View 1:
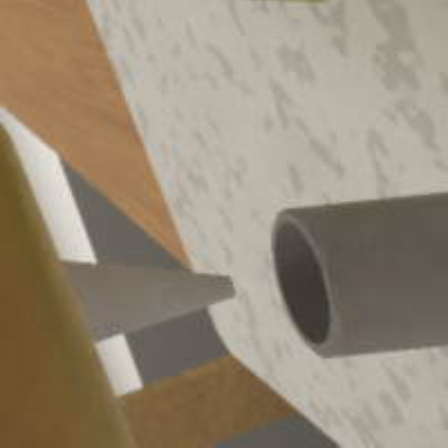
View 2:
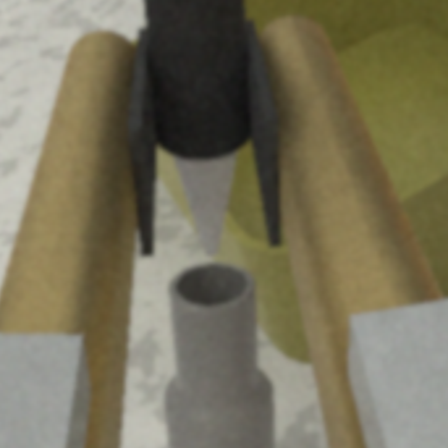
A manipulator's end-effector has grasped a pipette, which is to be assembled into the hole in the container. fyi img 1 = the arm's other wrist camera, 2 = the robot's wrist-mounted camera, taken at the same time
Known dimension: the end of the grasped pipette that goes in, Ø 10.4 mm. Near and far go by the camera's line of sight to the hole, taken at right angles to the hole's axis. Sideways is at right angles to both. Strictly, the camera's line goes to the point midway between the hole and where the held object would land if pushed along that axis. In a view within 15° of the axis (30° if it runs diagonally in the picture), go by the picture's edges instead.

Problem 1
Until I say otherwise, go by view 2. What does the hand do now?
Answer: It's lined up and straight, so push it straight in.
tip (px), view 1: (230, 286)
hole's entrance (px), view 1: (300, 281)
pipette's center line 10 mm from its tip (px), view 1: (130, 297)
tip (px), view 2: (211, 252)
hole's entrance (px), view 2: (211, 284)
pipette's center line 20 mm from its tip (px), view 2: (204, 150)
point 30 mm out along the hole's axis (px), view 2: (201, 133)
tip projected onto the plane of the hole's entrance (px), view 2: (213, 284)
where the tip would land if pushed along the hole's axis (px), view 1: (301, 279)
